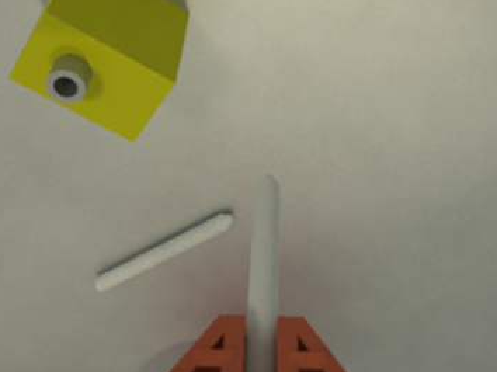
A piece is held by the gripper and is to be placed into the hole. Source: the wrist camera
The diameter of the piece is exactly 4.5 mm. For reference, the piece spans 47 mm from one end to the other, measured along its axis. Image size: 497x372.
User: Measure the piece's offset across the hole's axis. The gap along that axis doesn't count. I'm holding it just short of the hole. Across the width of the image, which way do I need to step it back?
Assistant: To the left.
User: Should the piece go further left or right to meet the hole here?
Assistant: left
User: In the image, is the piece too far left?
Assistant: No
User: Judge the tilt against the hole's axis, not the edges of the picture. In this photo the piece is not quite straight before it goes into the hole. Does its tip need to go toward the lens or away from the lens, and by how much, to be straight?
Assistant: Away from the lens, 4°
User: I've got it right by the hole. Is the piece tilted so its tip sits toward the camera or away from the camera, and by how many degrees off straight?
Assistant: Tip toward the camera, 4°
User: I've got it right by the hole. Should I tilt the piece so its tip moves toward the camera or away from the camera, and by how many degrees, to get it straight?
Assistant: Tip away from the camera, 4°
